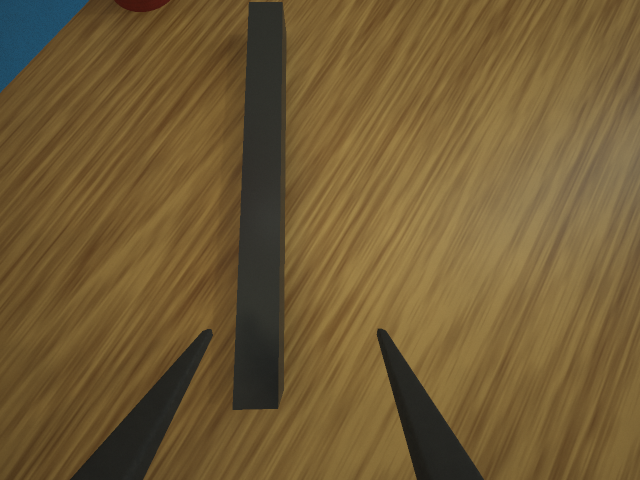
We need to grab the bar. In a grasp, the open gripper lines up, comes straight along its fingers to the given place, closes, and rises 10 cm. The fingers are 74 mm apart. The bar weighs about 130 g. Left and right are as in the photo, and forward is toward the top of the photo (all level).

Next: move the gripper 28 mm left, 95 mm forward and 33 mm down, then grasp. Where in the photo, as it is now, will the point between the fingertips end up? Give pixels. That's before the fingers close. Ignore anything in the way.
(258, 168)

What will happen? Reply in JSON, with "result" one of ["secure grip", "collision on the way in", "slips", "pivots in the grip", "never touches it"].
{"result": "secure grip"}

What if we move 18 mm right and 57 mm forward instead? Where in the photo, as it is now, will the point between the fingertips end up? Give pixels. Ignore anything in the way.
(334, 210)

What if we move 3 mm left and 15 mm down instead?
(290, 326)

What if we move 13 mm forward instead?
(295, 301)

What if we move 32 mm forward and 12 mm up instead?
(293, 259)
